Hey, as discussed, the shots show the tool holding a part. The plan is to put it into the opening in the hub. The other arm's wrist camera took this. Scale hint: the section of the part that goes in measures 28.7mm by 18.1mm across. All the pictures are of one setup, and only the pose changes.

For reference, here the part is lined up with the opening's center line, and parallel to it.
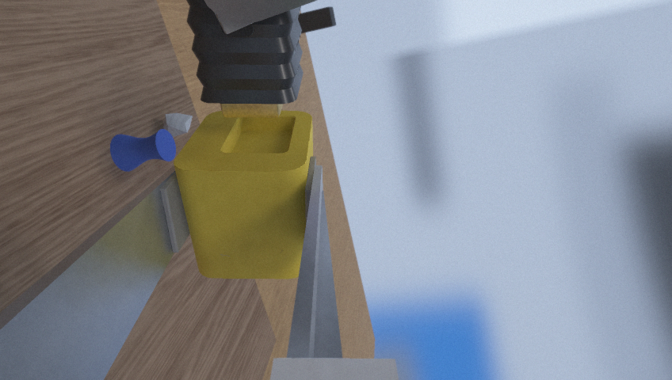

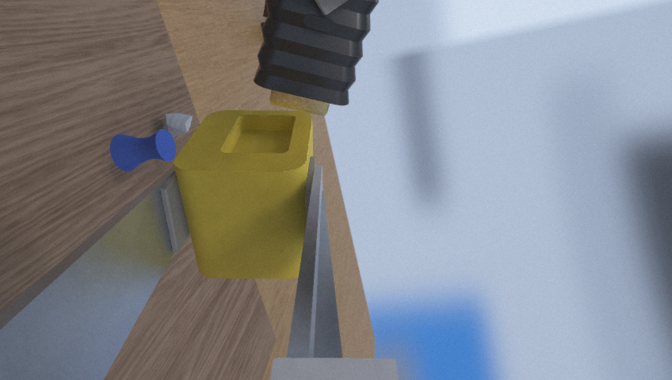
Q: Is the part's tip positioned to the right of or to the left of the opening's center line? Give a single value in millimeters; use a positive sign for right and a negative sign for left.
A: +13.9

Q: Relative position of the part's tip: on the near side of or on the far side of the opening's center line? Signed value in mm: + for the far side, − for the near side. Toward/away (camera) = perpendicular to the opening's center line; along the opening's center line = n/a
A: -2.4

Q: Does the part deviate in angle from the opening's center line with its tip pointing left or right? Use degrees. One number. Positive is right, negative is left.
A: -14

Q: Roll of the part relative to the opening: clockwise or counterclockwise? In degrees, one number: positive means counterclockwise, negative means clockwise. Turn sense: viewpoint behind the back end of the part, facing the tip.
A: +3

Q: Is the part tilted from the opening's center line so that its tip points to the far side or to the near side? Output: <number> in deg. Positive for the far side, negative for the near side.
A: +3
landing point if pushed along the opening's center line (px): (300, 132)

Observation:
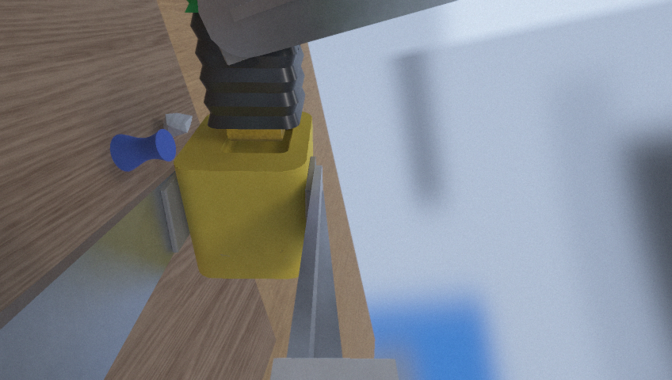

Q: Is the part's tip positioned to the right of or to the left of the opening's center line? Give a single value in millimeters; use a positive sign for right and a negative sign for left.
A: +0.6

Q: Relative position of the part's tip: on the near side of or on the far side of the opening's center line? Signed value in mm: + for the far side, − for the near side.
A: +1.0

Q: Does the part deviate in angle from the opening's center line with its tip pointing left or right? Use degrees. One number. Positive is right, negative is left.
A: 0

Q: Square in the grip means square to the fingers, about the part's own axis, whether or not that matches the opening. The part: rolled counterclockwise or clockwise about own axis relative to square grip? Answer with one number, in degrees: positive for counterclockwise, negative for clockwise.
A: +2

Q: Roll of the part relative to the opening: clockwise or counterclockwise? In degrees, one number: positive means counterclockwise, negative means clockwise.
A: 0

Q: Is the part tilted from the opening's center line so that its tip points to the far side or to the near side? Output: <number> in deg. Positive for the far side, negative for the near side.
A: 0
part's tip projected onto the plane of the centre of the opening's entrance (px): (262, 130)

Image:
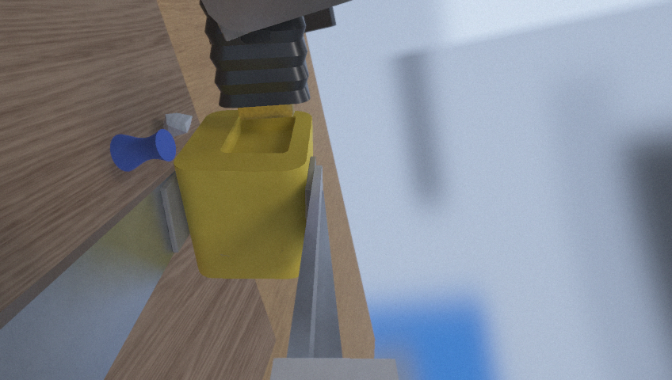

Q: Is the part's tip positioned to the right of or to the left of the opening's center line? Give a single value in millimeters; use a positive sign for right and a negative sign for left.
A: +3.3

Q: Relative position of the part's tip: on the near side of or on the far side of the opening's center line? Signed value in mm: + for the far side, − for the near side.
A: +5.8

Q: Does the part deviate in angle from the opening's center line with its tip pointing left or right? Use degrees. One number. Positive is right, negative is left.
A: +2

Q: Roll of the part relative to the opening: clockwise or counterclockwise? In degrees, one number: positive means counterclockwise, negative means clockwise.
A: +7

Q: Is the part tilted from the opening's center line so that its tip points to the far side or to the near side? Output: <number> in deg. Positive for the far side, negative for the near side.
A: +1
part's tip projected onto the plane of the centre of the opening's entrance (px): (269, 125)

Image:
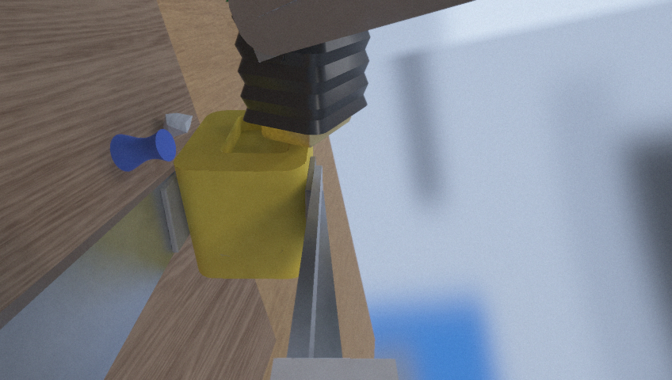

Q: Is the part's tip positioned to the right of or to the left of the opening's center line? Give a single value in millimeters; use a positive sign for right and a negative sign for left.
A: +16.5

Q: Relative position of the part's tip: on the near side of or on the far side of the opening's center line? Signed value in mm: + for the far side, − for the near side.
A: -9.6

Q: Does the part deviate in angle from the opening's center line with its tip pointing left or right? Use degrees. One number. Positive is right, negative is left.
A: 0

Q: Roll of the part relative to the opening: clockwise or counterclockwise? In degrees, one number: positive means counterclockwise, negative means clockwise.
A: -28

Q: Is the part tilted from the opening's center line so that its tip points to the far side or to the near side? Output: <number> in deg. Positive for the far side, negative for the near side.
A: -3
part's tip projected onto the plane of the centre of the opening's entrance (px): (309, 141)

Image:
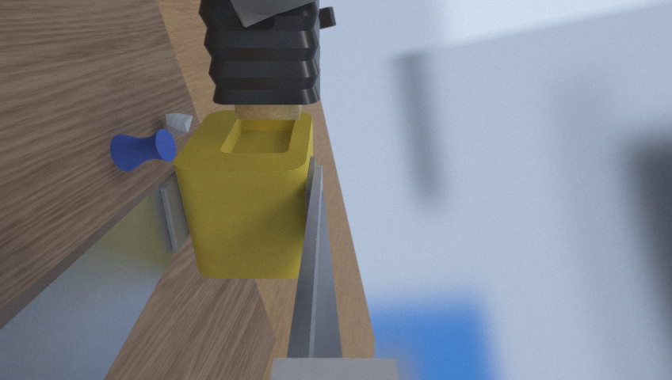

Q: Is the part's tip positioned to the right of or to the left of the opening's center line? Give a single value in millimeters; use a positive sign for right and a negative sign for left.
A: +4.9

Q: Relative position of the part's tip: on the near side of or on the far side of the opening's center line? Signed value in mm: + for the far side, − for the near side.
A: -12.7

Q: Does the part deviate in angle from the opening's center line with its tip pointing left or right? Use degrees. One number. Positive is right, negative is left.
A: 0

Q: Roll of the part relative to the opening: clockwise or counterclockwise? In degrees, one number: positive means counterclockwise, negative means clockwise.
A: +2

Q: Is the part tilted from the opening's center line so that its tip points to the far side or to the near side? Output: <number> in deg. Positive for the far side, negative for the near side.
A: +1
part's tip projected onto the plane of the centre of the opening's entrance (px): (276, 146)
